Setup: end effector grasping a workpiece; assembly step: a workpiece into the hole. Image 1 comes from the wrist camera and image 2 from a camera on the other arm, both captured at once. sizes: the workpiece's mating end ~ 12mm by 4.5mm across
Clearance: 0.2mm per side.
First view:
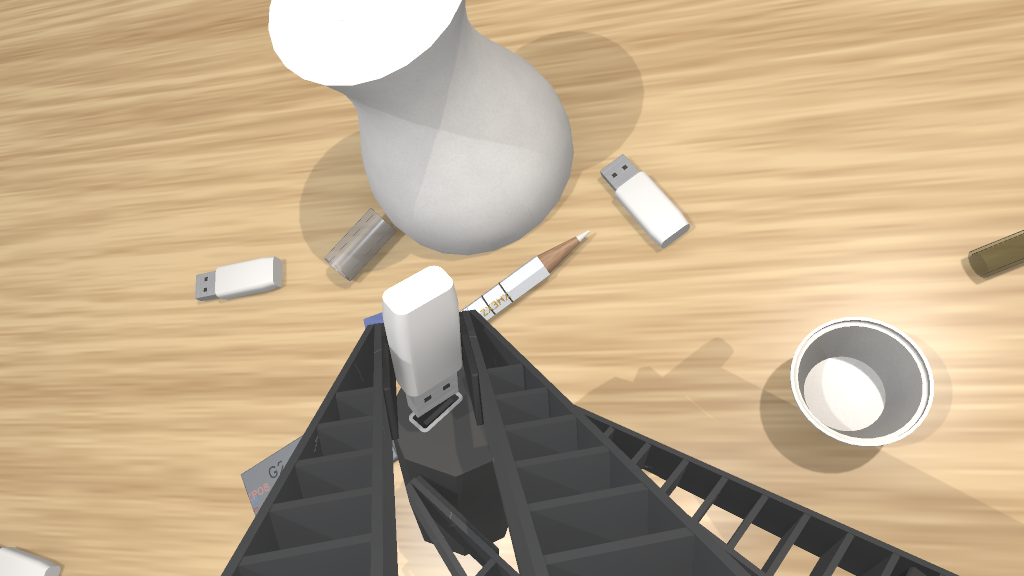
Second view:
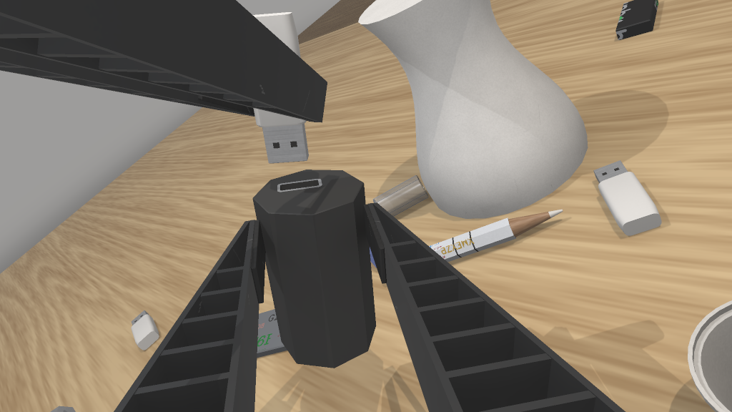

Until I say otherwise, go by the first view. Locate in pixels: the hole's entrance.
[436, 407]
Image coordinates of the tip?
[433, 398]
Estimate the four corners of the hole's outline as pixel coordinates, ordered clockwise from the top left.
[411, 417], [446, 386], [459, 397], [424, 429]
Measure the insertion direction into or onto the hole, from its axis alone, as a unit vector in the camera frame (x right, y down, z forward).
[-0.02, 0.63, 0.77]
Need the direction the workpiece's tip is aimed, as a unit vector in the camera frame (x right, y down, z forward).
[-0.02, 0.63, 0.77]
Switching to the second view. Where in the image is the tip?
[289, 159]
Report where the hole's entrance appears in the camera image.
[299, 185]
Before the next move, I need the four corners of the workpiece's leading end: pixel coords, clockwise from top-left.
[271, 158], [309, 155], [307, 161], [268, 163]
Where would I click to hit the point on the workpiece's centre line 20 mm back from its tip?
[278, 95]
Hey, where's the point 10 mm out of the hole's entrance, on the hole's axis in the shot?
[295, 156]
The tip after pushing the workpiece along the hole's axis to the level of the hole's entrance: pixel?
[293, 188]
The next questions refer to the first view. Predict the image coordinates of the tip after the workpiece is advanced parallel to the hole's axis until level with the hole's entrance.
[436, 417]
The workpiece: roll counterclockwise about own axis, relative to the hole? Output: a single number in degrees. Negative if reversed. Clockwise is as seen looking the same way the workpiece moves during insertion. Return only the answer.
-10
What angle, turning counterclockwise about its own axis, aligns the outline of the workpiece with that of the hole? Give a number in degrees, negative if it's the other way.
10
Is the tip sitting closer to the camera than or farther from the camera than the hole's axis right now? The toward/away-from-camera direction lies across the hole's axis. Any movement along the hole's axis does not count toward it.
closer
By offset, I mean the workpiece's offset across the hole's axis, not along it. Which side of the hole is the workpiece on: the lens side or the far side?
the lens side
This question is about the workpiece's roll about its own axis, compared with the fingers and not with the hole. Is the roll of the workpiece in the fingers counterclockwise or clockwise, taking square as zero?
counterclockwise
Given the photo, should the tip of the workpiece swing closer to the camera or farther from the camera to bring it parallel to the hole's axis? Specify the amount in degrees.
0°
